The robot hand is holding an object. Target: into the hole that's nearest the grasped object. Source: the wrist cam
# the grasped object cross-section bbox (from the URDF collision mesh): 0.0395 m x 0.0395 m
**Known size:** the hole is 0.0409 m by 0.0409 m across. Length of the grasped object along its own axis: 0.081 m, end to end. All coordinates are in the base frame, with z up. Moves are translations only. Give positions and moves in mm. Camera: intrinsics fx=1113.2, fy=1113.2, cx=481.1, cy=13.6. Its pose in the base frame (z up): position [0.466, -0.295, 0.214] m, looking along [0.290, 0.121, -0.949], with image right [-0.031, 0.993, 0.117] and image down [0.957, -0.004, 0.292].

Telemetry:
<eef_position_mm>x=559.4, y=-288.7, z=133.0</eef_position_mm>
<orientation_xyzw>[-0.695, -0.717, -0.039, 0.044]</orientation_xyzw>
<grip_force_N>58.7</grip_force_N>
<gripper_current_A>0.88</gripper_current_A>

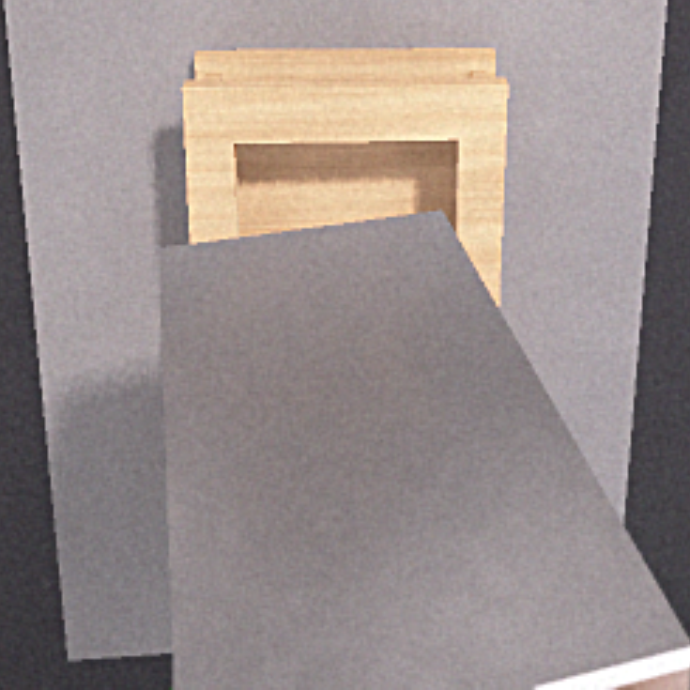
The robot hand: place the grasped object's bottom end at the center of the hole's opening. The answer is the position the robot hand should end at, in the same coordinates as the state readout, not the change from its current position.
x=567.5, y=-283.1, z=86.5

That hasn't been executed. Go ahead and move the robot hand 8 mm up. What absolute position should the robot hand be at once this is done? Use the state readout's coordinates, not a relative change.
x=559.4, y=-288.7, z=141.0
